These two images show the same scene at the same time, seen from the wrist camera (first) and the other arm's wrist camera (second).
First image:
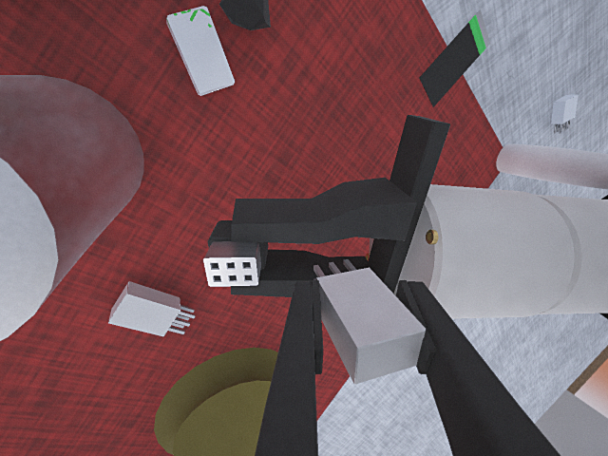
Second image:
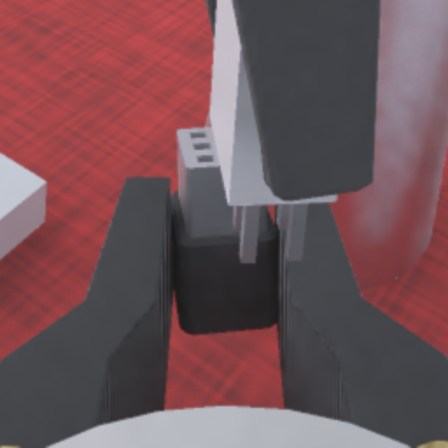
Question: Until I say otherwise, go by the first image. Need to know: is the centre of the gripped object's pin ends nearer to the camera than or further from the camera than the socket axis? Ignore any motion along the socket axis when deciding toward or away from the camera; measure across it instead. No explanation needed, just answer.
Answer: nearer
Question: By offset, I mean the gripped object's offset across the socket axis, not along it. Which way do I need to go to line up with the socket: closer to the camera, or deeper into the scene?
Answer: Deeper into the scene.
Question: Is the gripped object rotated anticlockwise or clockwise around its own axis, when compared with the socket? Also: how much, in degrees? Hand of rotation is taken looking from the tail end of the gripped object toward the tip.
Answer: 0°
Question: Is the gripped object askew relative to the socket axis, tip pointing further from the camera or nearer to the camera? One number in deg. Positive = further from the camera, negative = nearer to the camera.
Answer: +4
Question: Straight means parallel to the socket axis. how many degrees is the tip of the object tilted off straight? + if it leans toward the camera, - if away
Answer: -4°
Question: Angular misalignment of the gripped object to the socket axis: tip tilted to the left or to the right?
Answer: left
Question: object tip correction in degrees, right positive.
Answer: 15
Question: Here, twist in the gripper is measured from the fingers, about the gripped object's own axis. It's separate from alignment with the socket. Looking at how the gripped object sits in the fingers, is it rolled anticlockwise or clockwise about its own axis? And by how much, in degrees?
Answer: anticlockwise, 1°
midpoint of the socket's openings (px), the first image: (231, 272)
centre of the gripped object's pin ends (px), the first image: (330, 271)
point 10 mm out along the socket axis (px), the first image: (225, 293)
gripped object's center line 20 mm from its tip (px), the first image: (359, 312)
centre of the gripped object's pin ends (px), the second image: (262, 226)
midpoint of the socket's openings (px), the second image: (219, 145)
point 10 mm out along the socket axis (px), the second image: (218, 79)
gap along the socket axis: 1.8 mm
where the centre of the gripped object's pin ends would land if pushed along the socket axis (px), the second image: (262, 241)
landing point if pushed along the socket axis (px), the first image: (330, 267)
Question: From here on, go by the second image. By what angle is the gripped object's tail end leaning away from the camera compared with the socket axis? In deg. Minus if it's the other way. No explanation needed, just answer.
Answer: -15
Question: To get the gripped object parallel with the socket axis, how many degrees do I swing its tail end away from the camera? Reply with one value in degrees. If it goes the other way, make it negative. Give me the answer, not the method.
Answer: +15
